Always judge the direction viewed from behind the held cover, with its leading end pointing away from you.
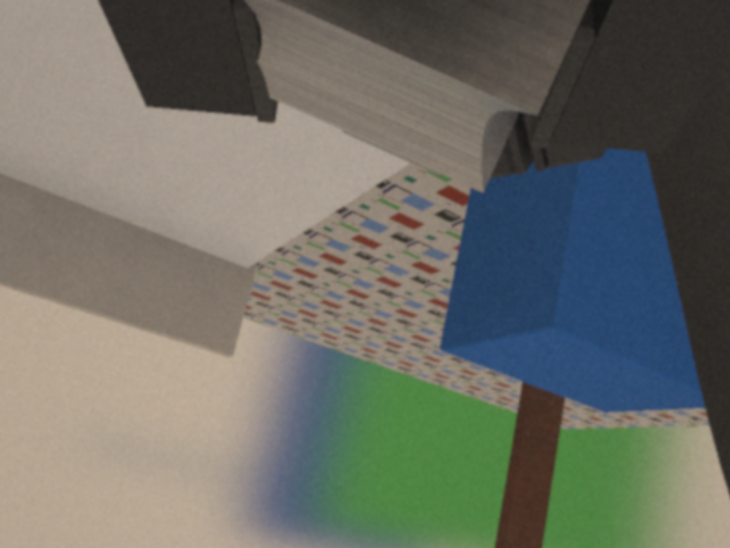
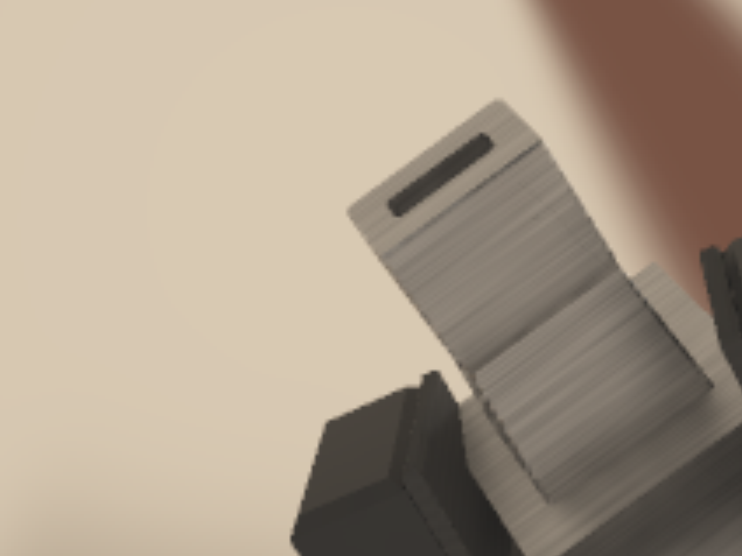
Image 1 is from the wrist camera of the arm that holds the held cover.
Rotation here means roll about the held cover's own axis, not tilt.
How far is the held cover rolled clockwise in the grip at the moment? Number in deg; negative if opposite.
18
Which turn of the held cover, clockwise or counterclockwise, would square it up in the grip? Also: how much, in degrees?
counterclockwise, 18°
